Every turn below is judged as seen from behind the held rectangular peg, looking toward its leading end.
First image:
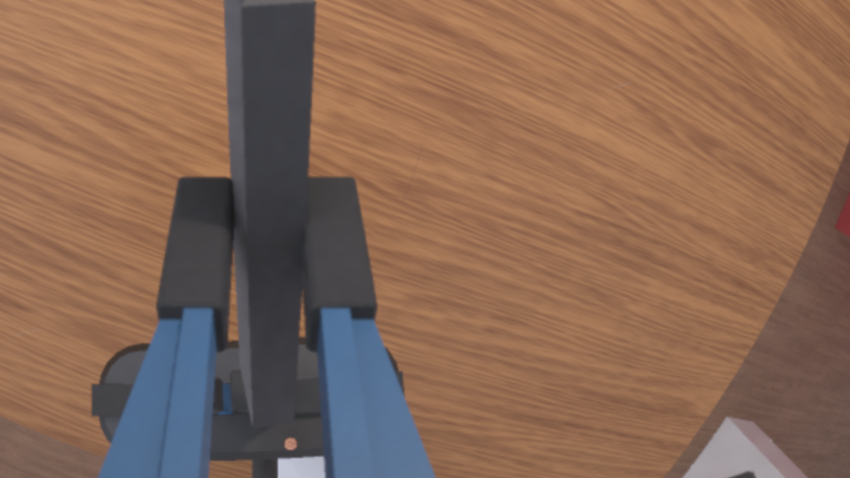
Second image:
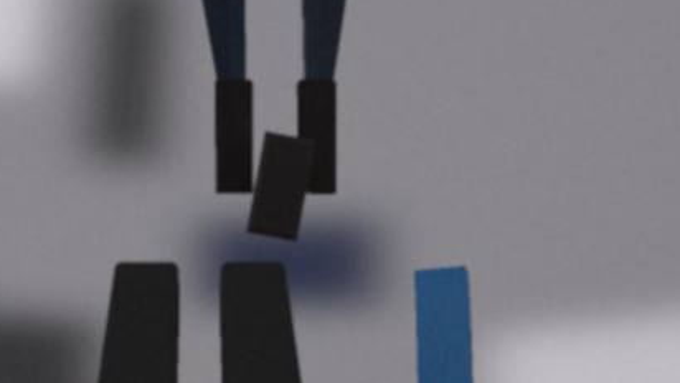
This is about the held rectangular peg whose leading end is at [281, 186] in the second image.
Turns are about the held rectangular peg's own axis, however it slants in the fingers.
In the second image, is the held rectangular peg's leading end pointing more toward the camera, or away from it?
Toward

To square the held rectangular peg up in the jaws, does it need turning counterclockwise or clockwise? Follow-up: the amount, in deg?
Clockwise, 11 degrees
